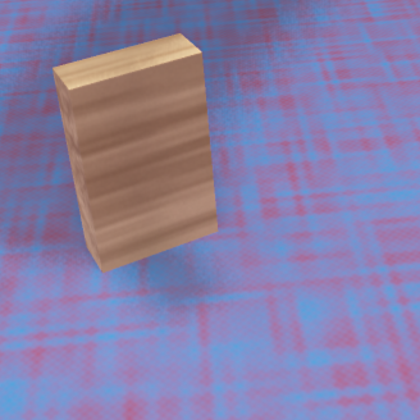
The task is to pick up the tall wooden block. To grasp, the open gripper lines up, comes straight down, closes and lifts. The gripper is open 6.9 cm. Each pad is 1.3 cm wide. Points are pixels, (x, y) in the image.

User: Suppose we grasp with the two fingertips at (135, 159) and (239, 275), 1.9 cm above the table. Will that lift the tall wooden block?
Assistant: Yes.
